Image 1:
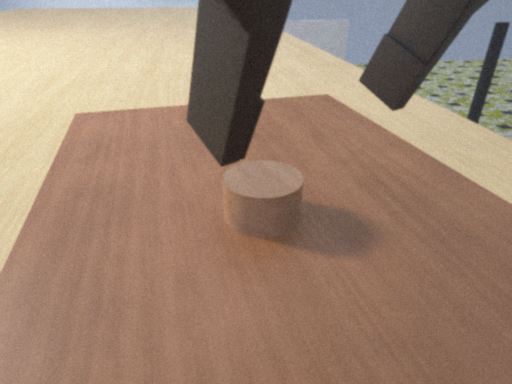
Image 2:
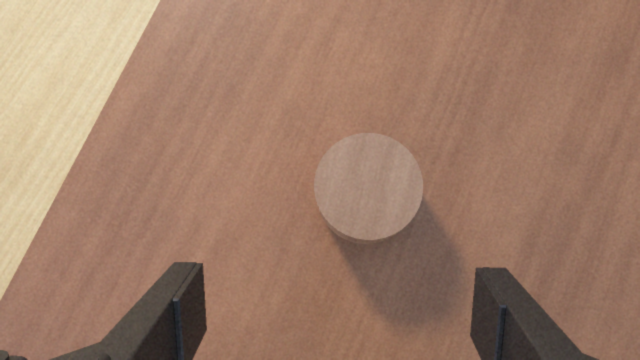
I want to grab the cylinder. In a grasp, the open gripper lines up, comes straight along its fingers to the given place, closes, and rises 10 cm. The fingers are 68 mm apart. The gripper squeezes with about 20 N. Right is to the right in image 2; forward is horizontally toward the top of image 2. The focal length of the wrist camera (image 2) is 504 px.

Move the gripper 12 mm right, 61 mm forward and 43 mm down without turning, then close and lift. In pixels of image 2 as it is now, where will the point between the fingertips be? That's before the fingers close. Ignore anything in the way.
(369, 121)

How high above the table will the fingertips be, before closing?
21 mm

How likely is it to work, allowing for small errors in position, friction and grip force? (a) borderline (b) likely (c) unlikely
c

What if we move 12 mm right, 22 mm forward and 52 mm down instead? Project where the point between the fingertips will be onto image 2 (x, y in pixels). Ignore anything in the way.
(370, 229)

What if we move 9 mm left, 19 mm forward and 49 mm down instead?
(311, 240)

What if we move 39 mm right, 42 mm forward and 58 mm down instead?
(438, 179)

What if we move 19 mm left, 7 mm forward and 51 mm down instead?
(283, 273)
